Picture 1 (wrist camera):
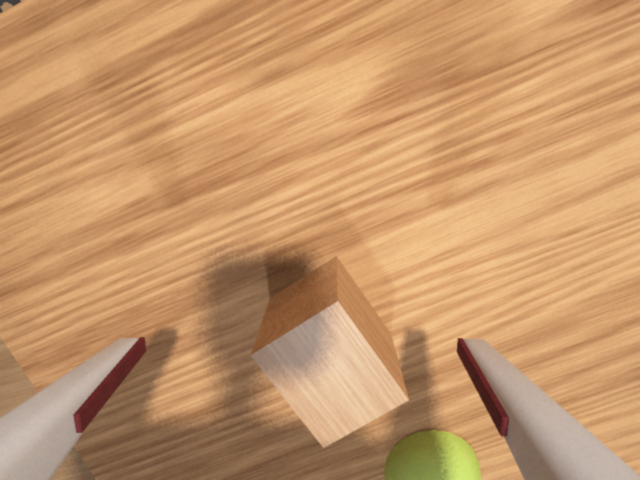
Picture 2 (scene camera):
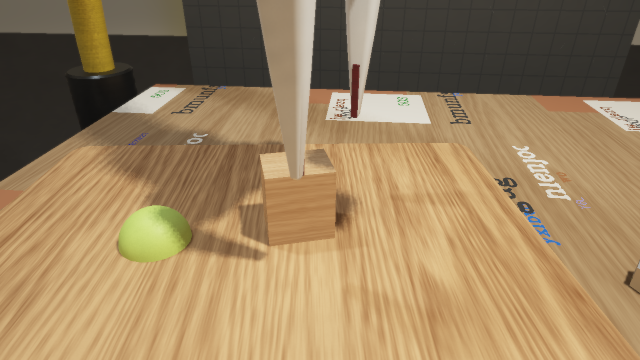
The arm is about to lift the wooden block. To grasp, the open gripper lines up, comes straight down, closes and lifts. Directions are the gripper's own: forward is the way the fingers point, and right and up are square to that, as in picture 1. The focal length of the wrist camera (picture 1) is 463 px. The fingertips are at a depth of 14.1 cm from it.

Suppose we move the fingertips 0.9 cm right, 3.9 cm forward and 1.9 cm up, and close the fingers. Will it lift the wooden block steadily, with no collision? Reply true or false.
false
